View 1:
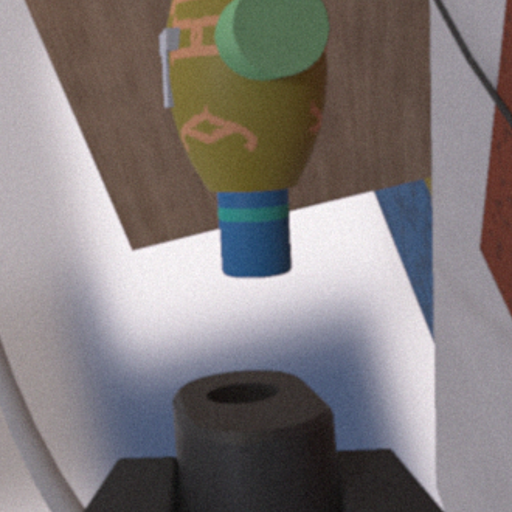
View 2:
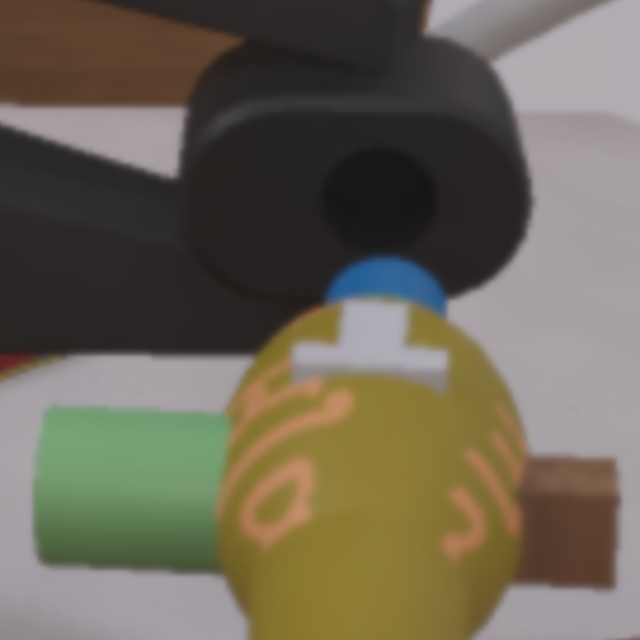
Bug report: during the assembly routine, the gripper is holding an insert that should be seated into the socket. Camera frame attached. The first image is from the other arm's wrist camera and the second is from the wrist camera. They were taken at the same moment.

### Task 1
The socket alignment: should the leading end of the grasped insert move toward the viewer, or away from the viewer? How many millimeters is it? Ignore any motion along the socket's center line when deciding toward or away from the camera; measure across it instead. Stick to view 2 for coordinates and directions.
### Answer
toward, 2.7 mm
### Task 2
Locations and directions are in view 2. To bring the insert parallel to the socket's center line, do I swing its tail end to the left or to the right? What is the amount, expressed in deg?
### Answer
right, 4.3 deg
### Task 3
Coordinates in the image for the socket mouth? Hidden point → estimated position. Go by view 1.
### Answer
(242, 392)
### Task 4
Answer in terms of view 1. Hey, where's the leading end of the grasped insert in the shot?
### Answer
(257, 271)
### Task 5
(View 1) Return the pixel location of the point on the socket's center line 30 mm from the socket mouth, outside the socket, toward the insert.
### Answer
(222, 125)
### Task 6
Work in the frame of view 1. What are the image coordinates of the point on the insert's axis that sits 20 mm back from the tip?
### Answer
(247, 95)
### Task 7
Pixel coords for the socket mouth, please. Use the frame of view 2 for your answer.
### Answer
(379, 202)
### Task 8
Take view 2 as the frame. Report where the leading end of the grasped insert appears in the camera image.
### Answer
(386, 311)
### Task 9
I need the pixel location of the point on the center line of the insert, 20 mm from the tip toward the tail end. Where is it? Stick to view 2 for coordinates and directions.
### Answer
(373, 452)
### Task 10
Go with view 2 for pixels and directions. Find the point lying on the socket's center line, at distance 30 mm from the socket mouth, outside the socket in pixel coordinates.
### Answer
(395, 383)
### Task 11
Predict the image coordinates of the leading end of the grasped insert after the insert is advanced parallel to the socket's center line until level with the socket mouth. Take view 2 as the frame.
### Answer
(380, 237)
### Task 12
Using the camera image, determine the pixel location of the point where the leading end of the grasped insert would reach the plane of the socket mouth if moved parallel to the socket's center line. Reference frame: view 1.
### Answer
(266, 389)
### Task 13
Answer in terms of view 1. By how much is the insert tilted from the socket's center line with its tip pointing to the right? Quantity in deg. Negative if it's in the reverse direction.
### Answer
-1.4
